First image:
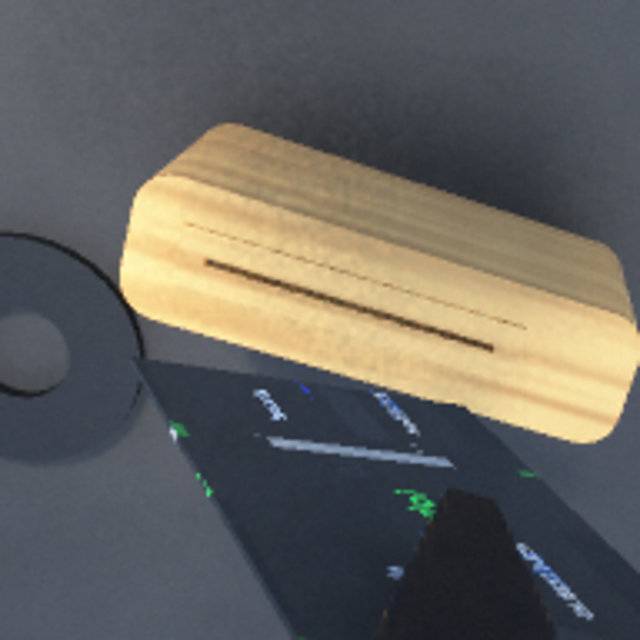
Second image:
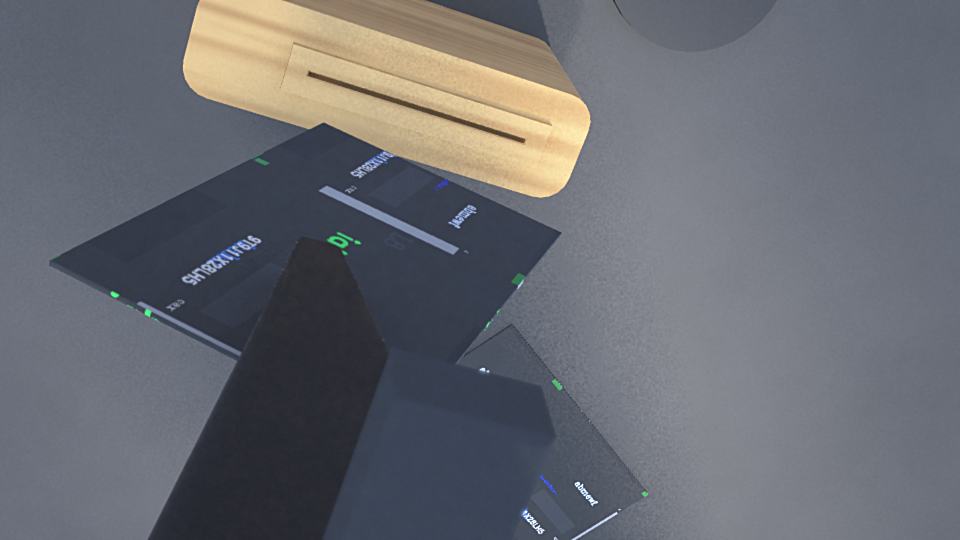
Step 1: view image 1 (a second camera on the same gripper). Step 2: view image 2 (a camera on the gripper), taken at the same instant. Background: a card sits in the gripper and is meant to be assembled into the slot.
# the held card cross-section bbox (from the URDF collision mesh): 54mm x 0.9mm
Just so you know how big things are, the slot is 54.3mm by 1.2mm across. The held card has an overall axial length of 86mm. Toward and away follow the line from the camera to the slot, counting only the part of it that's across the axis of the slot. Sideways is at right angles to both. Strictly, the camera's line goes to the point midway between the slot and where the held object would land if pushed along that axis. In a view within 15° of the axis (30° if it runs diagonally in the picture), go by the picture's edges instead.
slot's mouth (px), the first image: (352, 306)
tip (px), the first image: (308, 384)
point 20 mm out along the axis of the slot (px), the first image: (340, 338)
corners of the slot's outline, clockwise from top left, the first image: (212, 260), (488, 344), (486, 350), (210, 267)
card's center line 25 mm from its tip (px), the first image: (360, 446)
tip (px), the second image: (440, 178)
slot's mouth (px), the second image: (419, 108)
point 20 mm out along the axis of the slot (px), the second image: (423, 134)
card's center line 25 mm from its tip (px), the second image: (392, 214)
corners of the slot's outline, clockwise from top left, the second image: (313, 72), (521, 138), (520, 142), (311, 77)
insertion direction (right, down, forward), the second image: [-0.10, -0.42, 0.90]
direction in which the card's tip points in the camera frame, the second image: [0.31, -0.34, 0.89]
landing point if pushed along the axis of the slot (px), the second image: (427, 110)
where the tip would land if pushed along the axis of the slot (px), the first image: (341, 303)
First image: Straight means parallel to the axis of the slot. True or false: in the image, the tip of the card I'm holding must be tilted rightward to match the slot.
True
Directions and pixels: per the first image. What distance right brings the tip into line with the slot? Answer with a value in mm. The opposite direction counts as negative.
+2.1
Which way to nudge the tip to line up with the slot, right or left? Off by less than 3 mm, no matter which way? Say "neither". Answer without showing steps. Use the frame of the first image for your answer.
neither
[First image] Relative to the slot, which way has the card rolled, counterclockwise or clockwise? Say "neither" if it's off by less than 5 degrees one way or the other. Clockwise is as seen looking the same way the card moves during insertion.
neither
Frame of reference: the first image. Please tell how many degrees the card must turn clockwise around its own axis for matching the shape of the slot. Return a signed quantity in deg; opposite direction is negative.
+0.1
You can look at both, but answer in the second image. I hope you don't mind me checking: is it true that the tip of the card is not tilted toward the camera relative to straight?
Yes
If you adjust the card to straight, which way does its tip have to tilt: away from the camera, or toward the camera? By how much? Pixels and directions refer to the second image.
Toward the camera, 8.1 degrees
